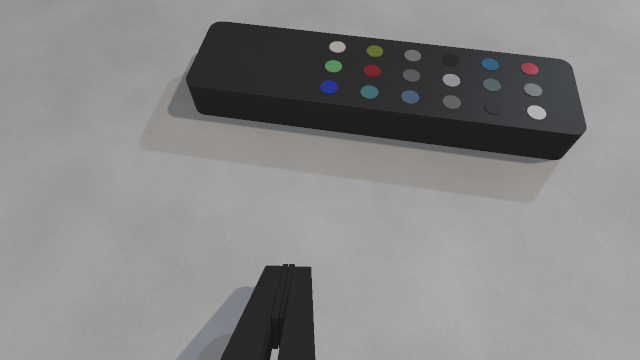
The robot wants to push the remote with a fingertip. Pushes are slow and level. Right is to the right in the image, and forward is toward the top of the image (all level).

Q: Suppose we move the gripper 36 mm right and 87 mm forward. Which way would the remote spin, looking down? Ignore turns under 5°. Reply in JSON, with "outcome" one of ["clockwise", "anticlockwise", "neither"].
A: {"outcome": "neither"}
